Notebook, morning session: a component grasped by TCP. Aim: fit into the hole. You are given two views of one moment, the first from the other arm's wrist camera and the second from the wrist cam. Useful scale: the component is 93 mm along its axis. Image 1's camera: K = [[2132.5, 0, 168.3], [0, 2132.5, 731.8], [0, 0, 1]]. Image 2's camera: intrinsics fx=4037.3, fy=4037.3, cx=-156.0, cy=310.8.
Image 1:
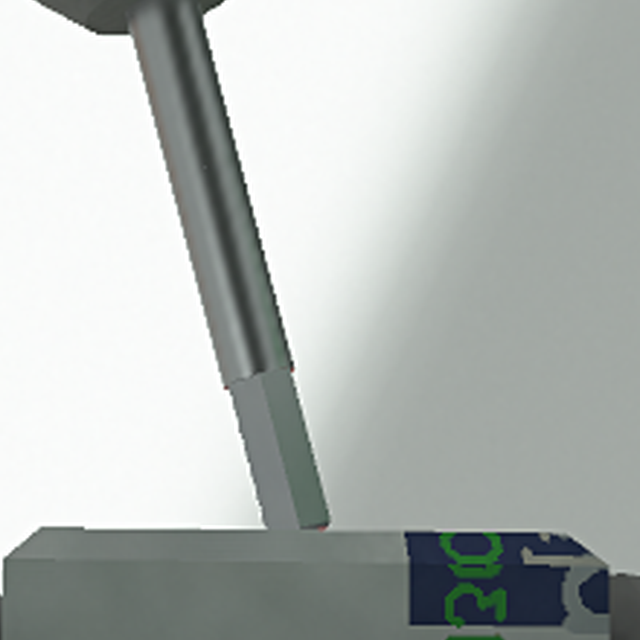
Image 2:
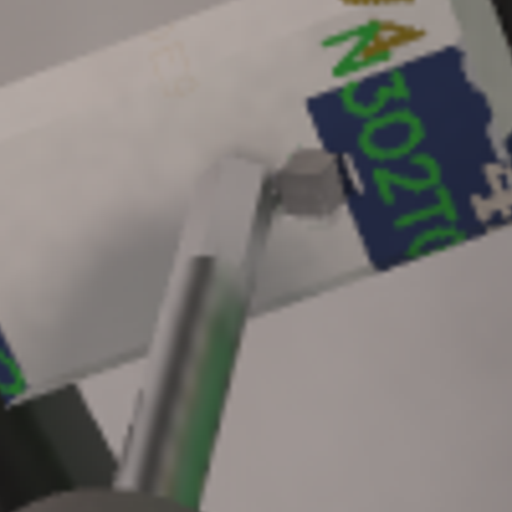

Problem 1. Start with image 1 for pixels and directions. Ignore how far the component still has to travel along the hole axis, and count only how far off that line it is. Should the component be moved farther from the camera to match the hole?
No

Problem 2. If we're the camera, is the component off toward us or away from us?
away from us

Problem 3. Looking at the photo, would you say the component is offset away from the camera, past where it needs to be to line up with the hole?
Yes

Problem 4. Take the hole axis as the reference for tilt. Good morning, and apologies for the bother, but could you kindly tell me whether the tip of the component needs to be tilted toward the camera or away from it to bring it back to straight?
Toward

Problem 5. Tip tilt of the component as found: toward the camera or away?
As found, the tip is tilted 2° away from the camera.

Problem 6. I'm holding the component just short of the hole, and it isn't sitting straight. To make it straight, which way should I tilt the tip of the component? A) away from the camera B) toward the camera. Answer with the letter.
B

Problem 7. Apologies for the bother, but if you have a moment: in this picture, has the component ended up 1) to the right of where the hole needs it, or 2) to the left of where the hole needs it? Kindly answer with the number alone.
2

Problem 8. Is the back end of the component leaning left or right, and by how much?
Left, 15°

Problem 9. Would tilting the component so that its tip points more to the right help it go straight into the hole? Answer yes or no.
no

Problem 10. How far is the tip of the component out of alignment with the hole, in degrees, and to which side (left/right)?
15 degrees, right
